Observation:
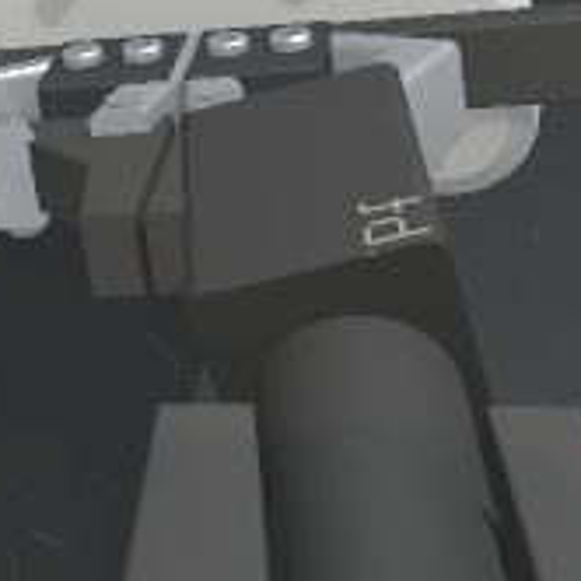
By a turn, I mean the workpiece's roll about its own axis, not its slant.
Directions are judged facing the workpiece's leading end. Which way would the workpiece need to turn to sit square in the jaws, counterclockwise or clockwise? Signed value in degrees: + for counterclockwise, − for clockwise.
18
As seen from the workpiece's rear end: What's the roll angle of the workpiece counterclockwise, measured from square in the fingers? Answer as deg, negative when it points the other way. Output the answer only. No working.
18
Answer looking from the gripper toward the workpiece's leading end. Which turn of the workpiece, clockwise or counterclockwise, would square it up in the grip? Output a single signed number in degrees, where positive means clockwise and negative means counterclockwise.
18
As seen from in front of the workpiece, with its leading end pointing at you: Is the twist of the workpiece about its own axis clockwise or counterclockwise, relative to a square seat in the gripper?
clockwise
